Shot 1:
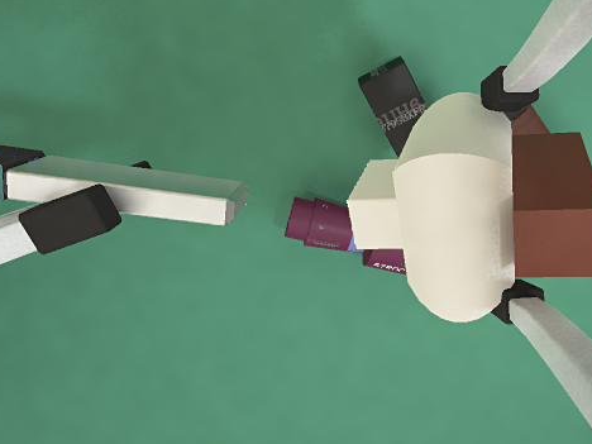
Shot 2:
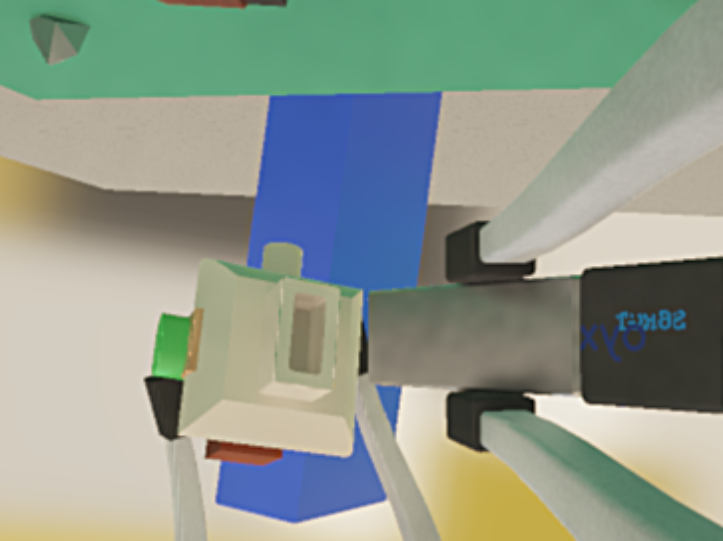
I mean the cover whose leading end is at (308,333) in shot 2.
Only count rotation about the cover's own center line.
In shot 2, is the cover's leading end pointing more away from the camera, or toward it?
Toward

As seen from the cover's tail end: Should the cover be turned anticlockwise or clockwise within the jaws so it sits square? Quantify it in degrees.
27 degrees clockwise
